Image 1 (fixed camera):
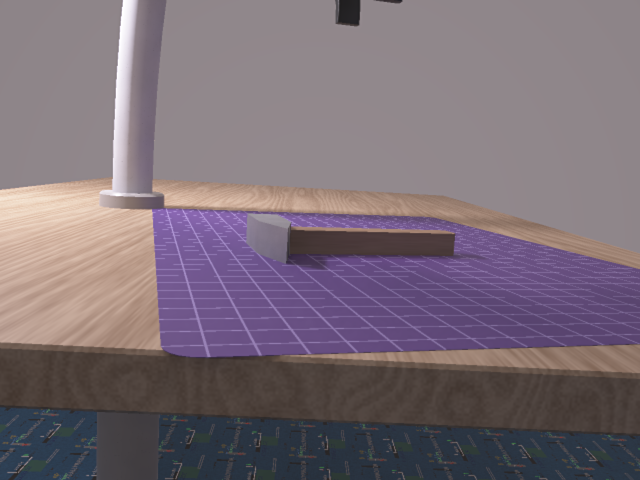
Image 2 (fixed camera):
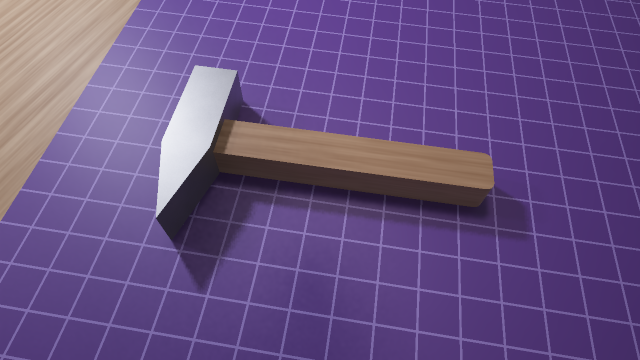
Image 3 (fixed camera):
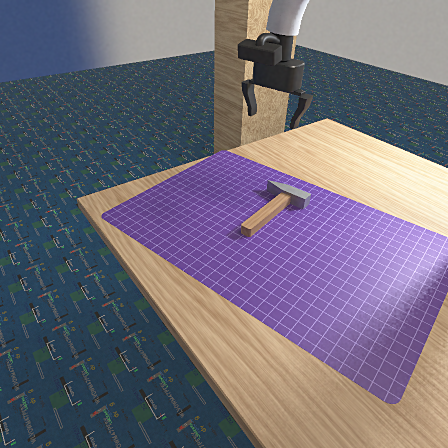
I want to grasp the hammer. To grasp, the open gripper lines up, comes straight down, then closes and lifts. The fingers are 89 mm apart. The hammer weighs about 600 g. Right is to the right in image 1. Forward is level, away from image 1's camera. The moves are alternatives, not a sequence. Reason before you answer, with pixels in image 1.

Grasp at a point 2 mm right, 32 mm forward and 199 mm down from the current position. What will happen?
Open fingertips: [336, 236] and [368, 251]
Their height above the table: 8 mm
Way in: clear.
The fingers overlap it by 13 mm from their tips.
Width at the pads: 25 mm
Once gripped, the pads press on it head-on.
Weight: about 600 g
Center of mass: [279, 235], 68 mm horizontally from the middle of where it's gripped
That's more twist than the pads can resist.
Answer: It swings in the fingers, since they grip too far from its center of mass.

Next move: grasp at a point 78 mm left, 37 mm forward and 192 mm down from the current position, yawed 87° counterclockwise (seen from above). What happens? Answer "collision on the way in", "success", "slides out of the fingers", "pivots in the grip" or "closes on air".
Open fingertips: [217, 228] and [312, 231]
Their height above the table: 15 mm
Way in: clear.
The fingers overlap it by 13 mm from their tips.
Width at the pads: 28 mm
Once gripped, the pads press on it head-on.
Weight: about 600 g
Center of mass: [279, 235], 26 mm horizontally from the middle of where it's gripped
The pads can hold that.
Answer: success
